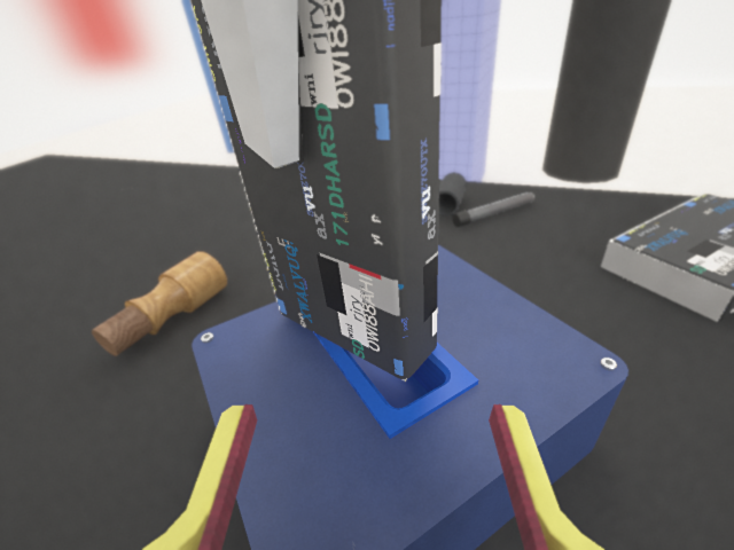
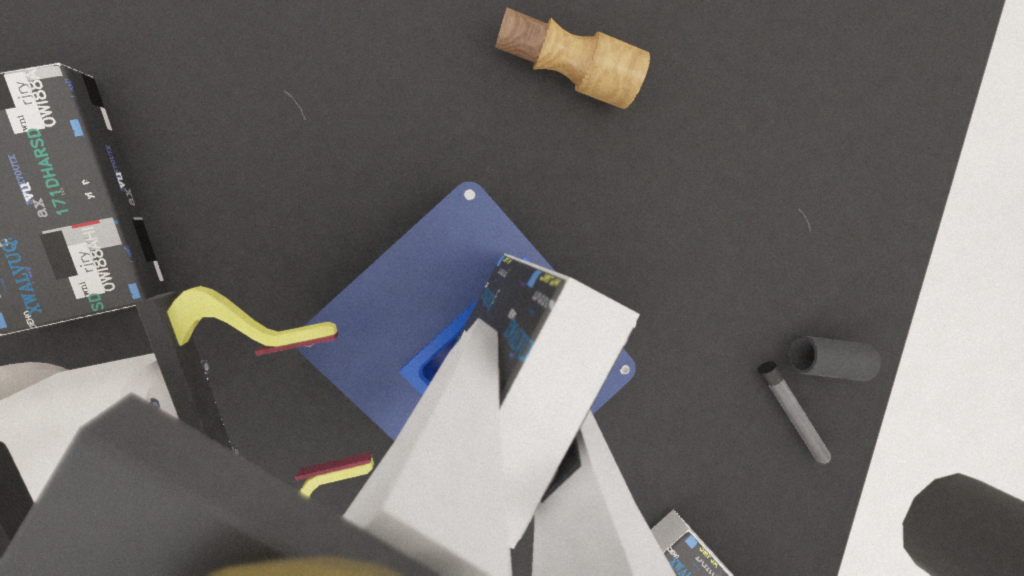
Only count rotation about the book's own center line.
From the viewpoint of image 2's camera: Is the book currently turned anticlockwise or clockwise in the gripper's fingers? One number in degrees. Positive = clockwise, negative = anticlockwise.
-10
